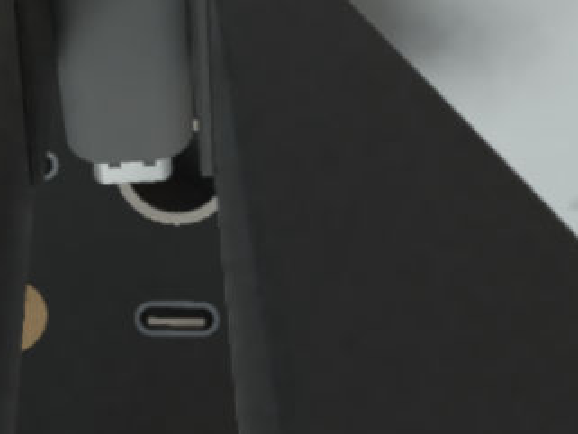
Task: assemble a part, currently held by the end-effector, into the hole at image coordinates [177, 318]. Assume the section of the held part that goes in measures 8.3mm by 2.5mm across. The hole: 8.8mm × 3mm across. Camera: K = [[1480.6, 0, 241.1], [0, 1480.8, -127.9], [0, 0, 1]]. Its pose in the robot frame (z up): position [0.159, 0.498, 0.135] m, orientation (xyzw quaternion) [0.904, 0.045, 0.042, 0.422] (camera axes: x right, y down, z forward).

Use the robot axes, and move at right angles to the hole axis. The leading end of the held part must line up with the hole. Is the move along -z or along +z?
+z
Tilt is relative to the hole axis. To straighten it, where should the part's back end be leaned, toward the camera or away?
It should be leaned toward the camera.
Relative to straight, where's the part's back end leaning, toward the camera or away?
It's leaning away from the camera.
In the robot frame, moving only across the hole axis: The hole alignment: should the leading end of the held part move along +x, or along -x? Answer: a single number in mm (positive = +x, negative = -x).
6.6
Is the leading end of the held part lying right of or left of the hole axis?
Left
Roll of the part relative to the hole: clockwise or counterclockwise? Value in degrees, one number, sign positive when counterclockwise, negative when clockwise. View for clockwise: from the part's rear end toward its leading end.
2
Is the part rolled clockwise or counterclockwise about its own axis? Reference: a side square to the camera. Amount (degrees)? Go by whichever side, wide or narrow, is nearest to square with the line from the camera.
2° clockwise
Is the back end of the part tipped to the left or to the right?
left
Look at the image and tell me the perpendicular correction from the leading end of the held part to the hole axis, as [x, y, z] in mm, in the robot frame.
[6.6, 0.0, 6.4]
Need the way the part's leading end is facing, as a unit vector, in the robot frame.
[0.11, -0.98, 0.13]
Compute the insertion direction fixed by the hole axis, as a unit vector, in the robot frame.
[0.00, -1.00, 0.00]
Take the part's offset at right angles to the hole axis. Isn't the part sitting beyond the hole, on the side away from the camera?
Yes
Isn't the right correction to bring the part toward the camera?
Yes
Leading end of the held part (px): [133, 173]
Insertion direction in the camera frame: [-0.12, 0.64, 0.76]
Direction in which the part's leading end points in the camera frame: [0.00, 0.74, 0.67]
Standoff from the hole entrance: 23.0 mm
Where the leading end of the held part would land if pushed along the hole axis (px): [121, 267]
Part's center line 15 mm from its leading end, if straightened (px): [142, 100]
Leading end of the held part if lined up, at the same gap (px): [195, 229]
